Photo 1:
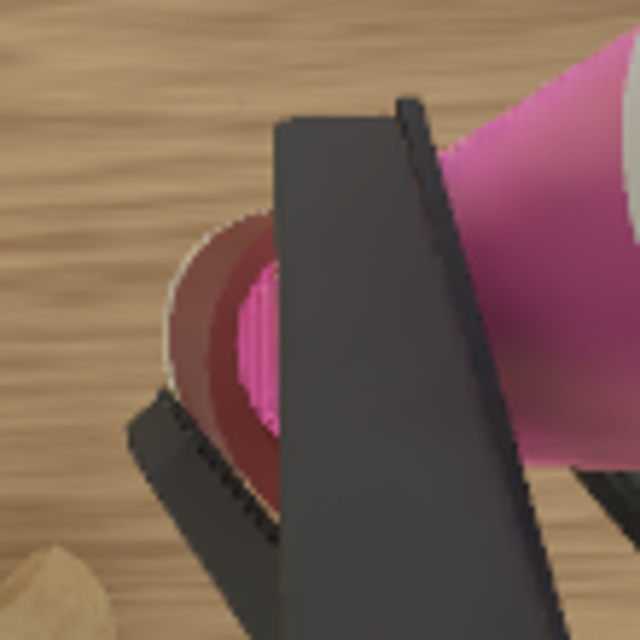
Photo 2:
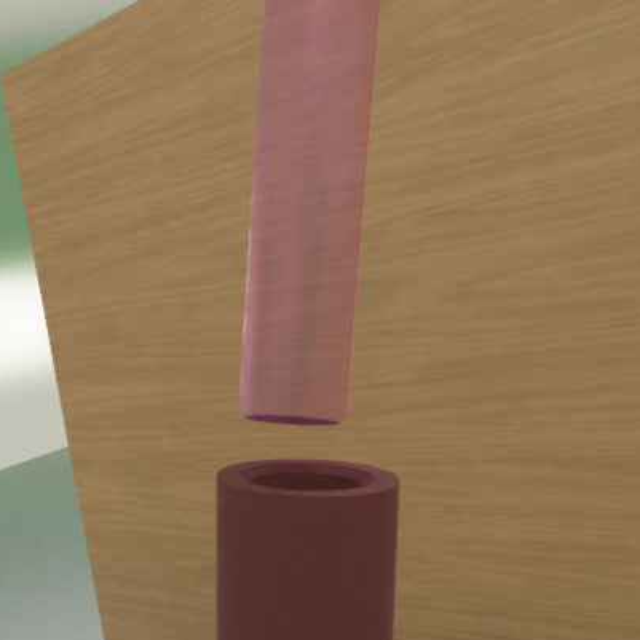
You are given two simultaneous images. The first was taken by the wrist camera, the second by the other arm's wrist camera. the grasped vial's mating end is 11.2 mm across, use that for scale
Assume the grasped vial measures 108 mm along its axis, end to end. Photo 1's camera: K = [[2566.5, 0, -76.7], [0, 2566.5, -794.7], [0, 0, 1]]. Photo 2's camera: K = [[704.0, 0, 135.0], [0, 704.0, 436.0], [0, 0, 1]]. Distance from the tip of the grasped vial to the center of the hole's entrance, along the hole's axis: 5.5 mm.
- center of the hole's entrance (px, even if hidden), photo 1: (371, 369)
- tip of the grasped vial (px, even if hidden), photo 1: (337, 350)
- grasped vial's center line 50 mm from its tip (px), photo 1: (509, 301)
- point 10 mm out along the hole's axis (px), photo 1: (394, 377)
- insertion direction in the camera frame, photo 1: [0.04, 0.38, 0.92]
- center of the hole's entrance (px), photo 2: (305, 475)
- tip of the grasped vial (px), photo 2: (290, 420)
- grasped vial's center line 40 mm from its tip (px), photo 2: (319, 22)
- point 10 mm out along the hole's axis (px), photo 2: (307, 380)
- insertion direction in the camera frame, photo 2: [0.02, 0.99, 0.16]
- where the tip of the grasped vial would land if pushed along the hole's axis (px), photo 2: (289, 470)
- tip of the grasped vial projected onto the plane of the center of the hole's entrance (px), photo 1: (327, 347)
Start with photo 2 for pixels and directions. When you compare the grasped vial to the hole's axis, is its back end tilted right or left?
right
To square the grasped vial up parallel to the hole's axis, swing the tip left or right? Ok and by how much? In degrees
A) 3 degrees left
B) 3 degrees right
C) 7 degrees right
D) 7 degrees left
B
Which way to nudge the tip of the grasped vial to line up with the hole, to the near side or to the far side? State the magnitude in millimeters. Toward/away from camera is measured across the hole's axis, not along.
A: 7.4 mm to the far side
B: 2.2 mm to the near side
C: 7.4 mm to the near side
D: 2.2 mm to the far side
B
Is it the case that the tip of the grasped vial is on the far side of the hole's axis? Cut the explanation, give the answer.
yes
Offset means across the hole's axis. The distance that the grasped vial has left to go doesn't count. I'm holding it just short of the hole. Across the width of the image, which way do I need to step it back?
To the right.
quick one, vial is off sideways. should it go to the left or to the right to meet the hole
to the right
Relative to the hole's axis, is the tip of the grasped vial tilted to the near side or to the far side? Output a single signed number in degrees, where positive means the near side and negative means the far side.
3
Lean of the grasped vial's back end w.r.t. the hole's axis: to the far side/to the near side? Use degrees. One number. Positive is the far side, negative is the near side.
3
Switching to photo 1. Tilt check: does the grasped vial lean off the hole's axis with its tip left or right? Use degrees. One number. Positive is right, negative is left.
-1
